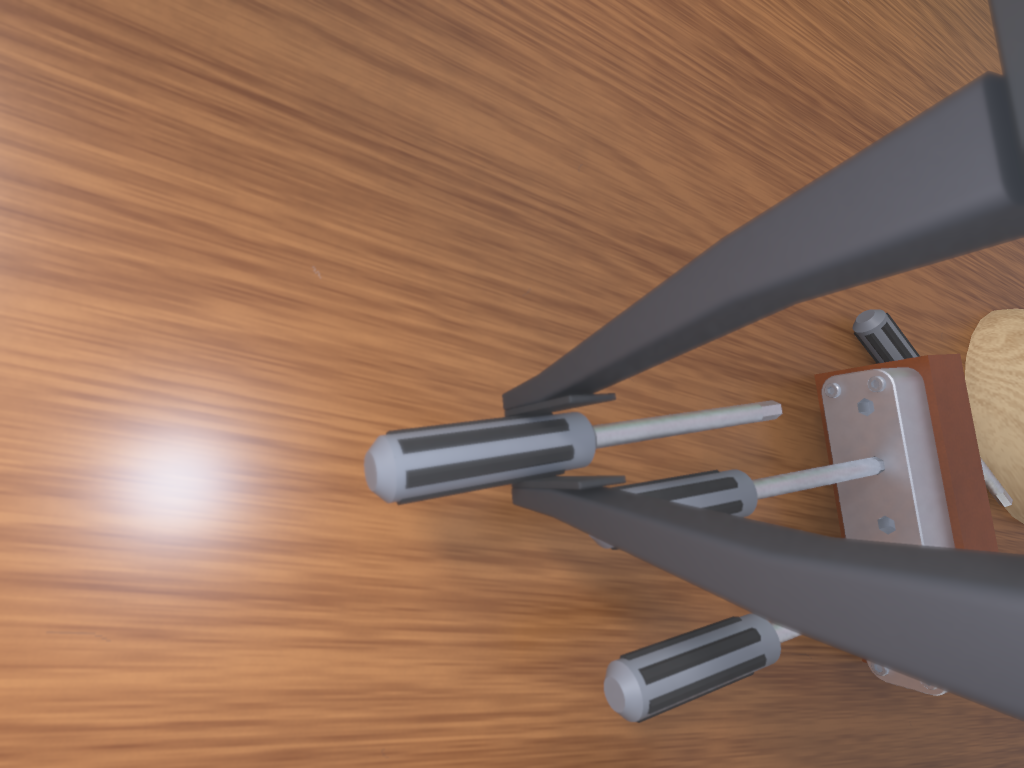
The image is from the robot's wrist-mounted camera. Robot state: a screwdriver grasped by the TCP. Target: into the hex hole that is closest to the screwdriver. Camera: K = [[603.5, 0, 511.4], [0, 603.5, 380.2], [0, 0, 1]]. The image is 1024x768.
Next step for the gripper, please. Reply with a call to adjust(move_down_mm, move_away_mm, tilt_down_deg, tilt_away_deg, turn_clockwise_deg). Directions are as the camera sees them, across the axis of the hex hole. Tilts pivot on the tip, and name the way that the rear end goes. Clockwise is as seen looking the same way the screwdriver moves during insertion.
adjust(2.6, 0.0, -2, 1, 0)
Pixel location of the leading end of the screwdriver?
[774, 409]
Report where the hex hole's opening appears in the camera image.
[865, 407]
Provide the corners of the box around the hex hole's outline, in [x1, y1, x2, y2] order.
[857, 398, 874, 415]
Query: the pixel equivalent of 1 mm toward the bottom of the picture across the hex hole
2.8
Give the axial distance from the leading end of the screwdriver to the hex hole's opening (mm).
49.8
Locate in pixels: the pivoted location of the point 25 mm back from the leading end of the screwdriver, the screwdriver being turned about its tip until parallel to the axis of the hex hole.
[720, 415]
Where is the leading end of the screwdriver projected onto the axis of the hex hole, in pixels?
[776, 417]
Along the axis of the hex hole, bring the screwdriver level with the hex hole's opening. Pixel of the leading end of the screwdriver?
[864, 400]
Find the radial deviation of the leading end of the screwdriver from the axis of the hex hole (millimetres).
2.6
